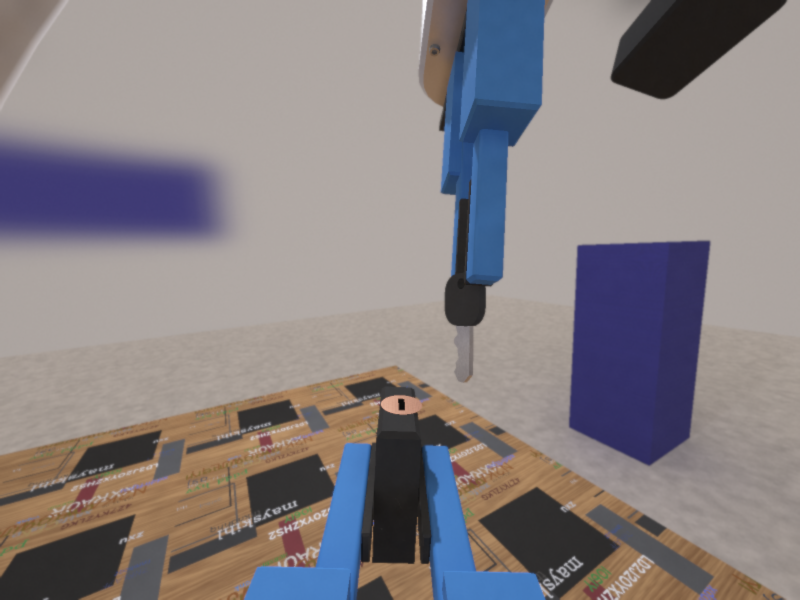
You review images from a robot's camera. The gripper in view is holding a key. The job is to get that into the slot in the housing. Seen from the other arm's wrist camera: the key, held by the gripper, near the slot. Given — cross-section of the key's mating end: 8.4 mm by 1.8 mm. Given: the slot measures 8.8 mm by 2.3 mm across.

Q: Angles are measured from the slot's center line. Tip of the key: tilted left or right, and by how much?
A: Right by 2.3°
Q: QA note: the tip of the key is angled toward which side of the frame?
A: Right
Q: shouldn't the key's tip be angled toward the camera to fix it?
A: no
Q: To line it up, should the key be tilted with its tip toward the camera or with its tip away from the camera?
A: Tilt it 10.3° with its tip away from the camera.
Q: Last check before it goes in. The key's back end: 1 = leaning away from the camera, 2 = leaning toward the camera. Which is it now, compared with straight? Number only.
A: 1
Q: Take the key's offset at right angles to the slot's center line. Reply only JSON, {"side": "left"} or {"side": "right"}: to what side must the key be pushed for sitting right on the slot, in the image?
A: {"side": "left"}
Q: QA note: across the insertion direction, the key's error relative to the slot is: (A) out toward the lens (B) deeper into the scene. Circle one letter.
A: B
